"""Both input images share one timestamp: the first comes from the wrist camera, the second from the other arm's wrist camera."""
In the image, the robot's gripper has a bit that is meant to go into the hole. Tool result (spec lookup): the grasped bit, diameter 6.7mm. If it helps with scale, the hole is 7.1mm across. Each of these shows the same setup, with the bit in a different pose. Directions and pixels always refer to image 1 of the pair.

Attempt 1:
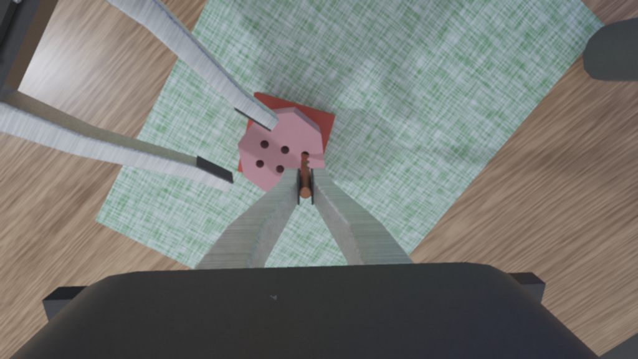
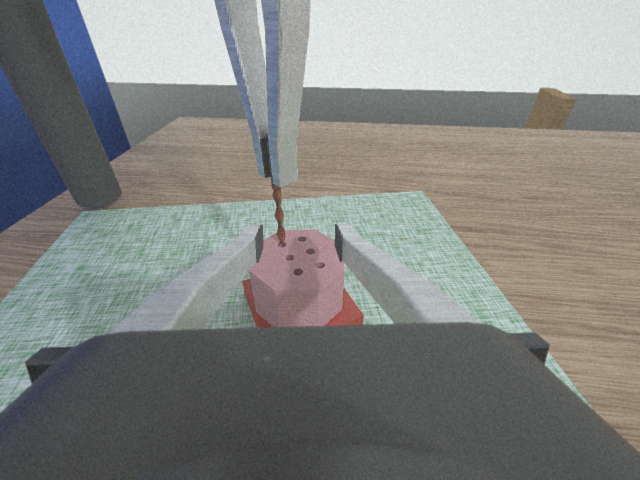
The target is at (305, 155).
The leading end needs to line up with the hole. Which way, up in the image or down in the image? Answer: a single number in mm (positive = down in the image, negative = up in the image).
0.1

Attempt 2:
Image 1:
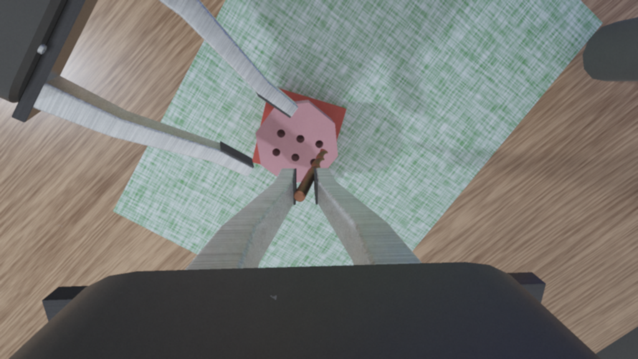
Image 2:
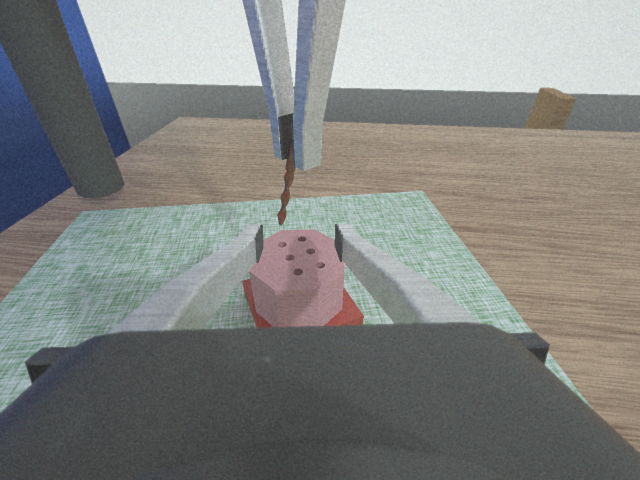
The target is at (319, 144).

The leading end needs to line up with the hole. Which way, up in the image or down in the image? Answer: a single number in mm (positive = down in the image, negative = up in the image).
-2.2

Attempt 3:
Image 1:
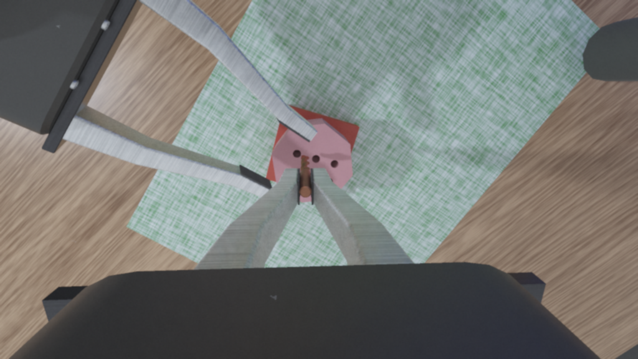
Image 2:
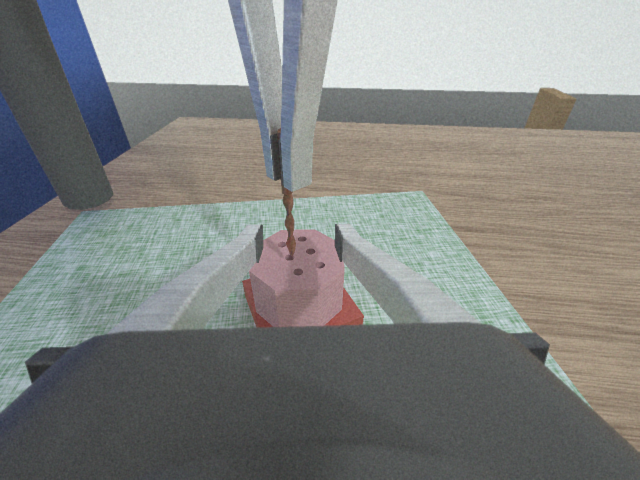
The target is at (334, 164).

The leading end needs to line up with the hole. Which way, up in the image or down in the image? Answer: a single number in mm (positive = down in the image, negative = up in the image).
9.3

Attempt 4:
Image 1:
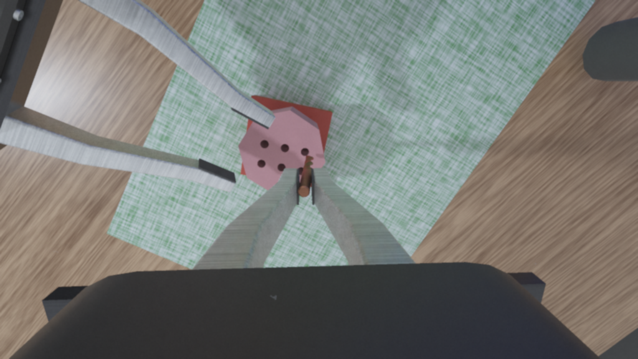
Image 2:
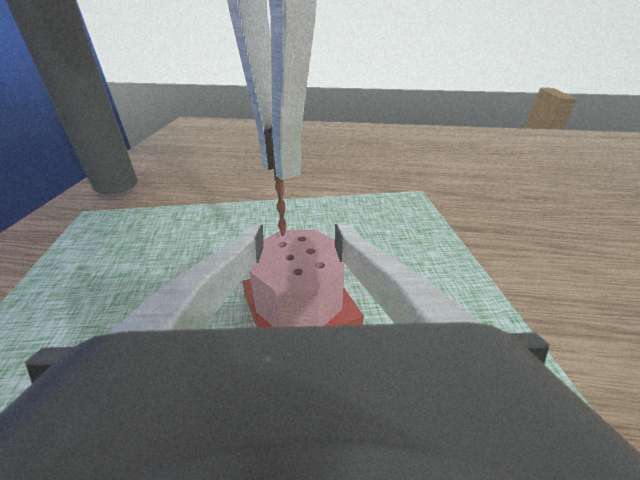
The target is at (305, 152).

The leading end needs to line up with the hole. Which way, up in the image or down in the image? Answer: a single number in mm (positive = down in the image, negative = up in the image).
-3.4
